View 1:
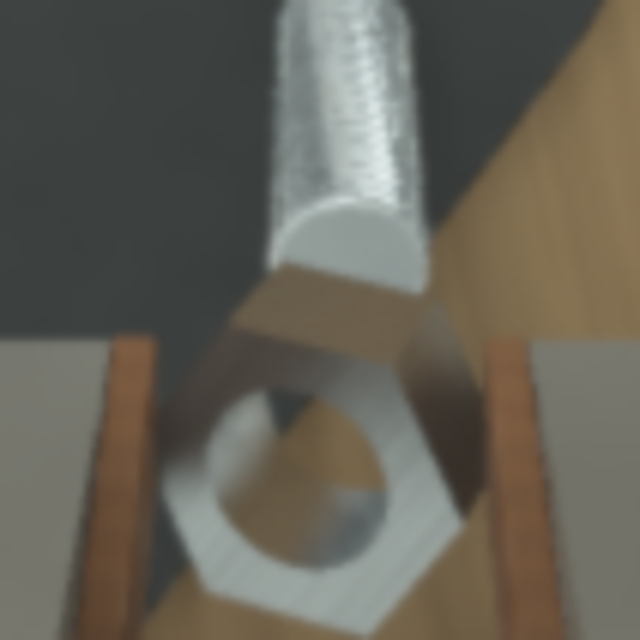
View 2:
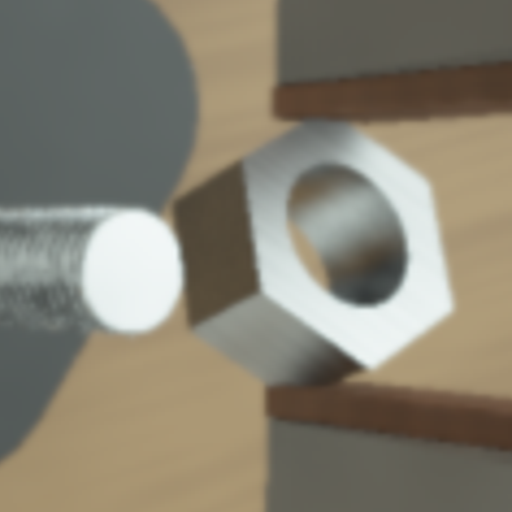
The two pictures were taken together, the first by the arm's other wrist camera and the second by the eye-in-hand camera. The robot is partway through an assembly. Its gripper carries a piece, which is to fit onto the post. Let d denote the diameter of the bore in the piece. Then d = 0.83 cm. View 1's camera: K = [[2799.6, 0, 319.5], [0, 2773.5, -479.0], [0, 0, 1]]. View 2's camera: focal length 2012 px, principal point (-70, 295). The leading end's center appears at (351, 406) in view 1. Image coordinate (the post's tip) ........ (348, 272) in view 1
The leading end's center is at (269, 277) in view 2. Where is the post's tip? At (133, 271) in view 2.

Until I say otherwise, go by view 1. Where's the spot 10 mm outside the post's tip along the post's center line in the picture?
(350, 372)
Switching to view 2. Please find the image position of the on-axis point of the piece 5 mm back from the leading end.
(326, 246)
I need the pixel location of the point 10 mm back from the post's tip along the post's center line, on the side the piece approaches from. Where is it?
(235, 275)
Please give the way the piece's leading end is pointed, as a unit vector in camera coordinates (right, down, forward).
[-0.48, 0.32, 0.82]
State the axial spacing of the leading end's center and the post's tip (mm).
13
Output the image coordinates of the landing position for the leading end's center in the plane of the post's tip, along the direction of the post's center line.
(133, 272)
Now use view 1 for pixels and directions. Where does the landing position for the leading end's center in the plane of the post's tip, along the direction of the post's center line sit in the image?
(348, 271)
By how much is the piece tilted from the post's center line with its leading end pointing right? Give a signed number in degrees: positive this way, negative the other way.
+20.6
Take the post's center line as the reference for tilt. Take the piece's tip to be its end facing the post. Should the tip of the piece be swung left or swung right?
It should be swung left.
